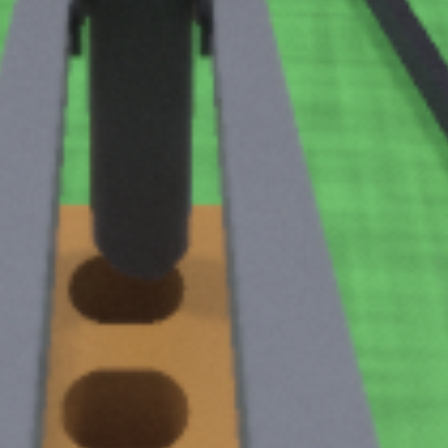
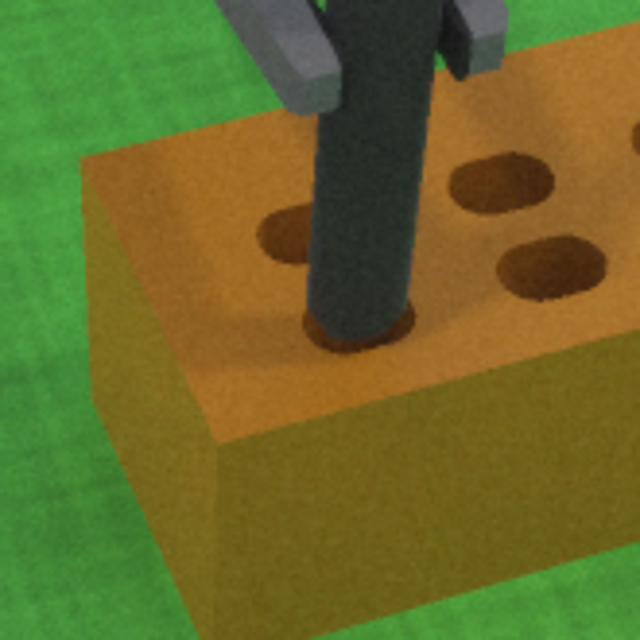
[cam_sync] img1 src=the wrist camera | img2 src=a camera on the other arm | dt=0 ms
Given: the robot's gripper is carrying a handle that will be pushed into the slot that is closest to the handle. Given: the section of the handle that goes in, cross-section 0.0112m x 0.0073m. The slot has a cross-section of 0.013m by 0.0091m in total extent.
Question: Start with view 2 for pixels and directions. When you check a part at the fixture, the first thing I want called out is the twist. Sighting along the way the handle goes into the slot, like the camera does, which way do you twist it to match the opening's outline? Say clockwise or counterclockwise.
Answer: counterclockwise

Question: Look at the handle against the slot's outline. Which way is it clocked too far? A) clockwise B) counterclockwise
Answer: A

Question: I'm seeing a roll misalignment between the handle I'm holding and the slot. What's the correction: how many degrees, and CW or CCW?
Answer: 14° CCW

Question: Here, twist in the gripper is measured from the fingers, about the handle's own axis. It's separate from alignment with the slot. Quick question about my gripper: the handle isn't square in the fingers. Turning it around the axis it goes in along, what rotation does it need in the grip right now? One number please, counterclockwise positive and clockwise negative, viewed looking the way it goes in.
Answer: 14°

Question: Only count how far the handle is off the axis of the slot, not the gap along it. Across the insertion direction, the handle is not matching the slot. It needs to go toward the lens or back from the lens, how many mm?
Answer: Back from the lens, 3 mm.
